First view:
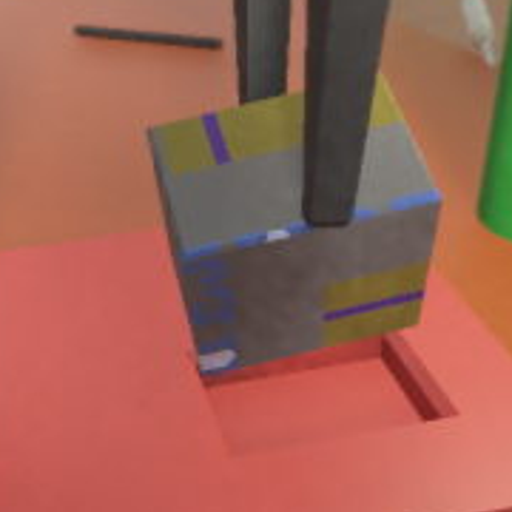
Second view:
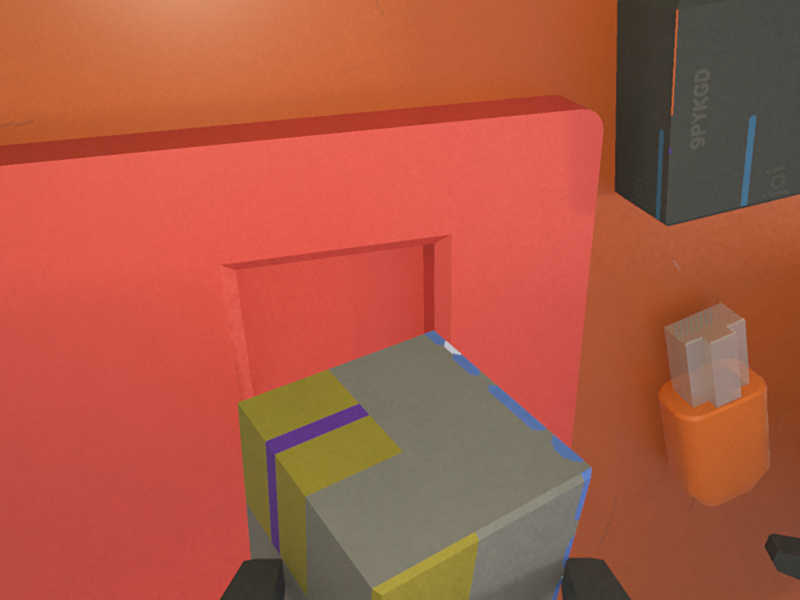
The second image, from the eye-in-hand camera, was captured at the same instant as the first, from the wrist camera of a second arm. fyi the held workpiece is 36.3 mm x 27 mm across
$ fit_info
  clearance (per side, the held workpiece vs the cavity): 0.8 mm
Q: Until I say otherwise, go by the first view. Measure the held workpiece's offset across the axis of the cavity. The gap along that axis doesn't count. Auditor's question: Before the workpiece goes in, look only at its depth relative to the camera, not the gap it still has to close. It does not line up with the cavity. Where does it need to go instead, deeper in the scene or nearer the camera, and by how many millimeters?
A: Nearer the camera, 4 mm

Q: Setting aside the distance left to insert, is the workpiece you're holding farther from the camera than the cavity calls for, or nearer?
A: Farther

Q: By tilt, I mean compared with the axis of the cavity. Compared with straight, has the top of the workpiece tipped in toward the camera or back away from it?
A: It has tipped 21 degrees in toward the camera.

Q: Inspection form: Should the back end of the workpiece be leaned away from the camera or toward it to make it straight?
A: The back end should be leaned 21° away from the camera.

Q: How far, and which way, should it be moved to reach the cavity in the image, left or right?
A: 5 mm right

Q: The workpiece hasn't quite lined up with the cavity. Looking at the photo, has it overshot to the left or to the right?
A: It has overshot to the left.

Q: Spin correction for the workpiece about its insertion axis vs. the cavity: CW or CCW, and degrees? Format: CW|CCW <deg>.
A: CCW 2

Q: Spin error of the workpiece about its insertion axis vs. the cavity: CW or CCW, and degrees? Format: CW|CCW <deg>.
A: CW 2

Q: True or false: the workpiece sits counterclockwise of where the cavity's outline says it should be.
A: False.
